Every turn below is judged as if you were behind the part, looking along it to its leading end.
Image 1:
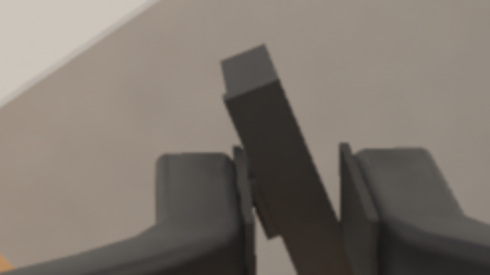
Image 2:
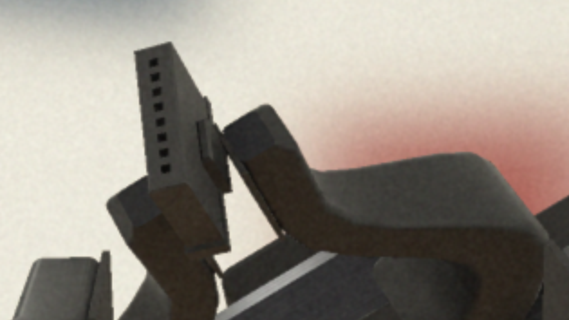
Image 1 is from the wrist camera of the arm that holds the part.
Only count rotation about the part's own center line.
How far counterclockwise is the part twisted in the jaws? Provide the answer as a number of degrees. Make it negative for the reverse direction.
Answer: 21

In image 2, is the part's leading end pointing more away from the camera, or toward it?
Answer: toward
